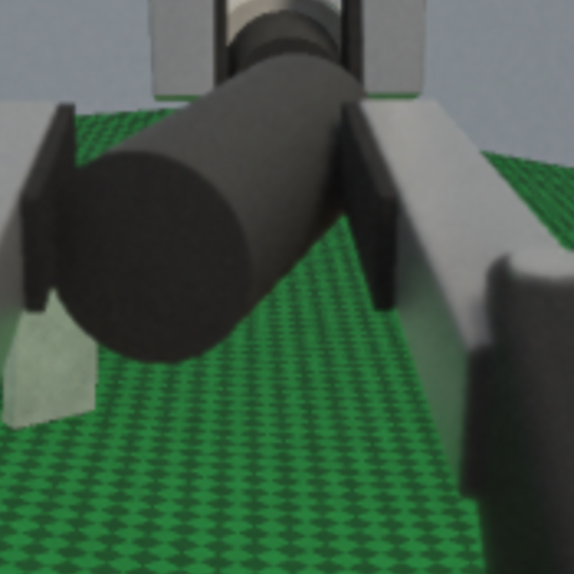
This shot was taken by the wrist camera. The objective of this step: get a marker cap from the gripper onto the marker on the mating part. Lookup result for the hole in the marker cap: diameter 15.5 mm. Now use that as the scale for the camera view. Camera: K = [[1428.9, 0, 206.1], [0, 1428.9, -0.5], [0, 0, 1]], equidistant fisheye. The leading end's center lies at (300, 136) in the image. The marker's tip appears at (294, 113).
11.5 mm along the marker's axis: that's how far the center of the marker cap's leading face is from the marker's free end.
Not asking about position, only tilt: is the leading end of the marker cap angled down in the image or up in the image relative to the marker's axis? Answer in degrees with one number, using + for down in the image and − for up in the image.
0.0

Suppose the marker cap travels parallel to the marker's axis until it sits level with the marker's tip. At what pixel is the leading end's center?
(293, 110)

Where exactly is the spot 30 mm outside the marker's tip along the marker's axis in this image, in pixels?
(314, 191)

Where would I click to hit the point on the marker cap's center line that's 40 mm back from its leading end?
(145, 258)

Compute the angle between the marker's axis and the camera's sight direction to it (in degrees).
14.0°

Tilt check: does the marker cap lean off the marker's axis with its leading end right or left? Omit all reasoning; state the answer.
Right

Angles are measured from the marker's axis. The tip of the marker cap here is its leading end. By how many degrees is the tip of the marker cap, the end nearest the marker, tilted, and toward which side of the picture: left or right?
20.8° to the right

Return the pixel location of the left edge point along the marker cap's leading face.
(221, 129)

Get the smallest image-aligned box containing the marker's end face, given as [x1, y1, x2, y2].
[274, 93, 314, 132]

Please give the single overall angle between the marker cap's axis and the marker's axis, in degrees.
20.8°
